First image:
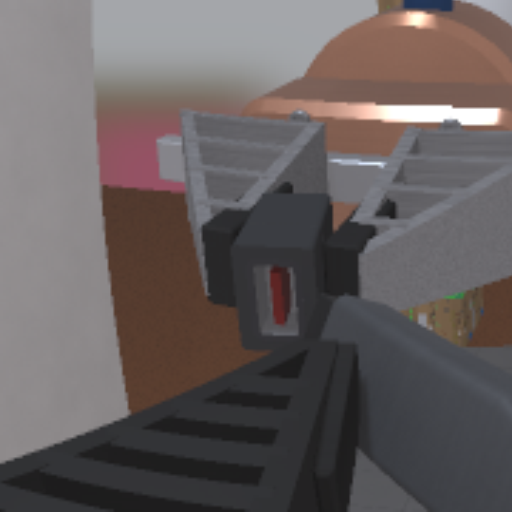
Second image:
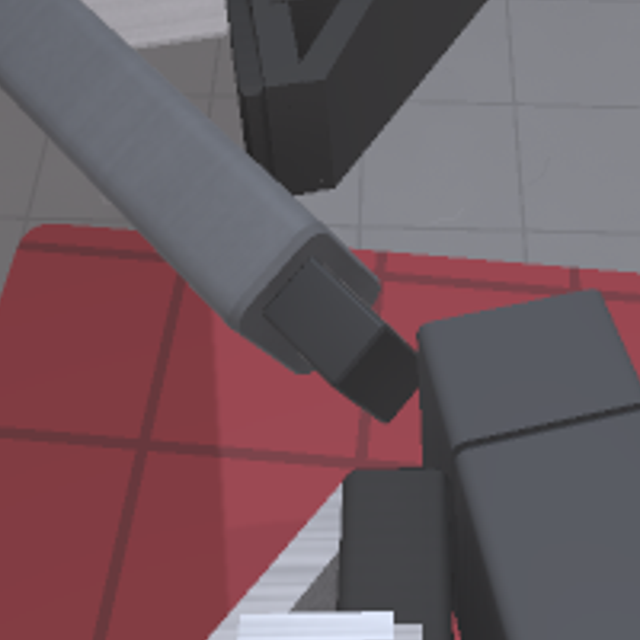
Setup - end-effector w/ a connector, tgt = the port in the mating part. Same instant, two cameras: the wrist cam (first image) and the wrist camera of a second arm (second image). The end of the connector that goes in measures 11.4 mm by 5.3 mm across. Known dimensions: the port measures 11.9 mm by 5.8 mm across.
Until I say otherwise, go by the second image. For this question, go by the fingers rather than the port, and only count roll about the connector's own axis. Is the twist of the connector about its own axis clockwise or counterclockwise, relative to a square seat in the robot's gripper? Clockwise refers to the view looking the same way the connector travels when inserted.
Clockwise
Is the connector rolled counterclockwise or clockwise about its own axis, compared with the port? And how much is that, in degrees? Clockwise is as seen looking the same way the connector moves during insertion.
26 deg clockwise
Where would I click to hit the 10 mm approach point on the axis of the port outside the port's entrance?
(471, 287)
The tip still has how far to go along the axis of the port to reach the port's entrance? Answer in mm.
5.4 mm
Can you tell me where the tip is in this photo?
(387, 378)
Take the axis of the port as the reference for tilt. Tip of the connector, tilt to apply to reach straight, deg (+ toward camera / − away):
13°
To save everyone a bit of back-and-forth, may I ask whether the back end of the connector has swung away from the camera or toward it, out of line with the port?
Toward
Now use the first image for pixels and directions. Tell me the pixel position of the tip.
(322, 332)
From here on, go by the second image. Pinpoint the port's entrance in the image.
(509, 401)
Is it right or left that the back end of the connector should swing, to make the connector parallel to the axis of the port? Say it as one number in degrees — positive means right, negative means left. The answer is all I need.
28
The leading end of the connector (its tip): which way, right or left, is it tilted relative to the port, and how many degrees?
Right, 28°
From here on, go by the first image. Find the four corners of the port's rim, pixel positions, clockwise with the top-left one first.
(253, 265), (293, 267), (299, 336), (260, 334)
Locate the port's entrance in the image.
(276, 301)
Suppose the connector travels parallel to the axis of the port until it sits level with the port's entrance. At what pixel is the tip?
(326, 314)
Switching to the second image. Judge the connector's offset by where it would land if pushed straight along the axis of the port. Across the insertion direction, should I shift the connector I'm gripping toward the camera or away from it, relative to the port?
I should shift it toward the camera.
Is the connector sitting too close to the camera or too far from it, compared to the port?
Too far
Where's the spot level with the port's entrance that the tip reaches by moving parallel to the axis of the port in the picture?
(404, 443)
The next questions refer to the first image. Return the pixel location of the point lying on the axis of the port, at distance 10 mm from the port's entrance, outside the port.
(263, 334)
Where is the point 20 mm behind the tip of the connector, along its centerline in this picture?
(390, 384)
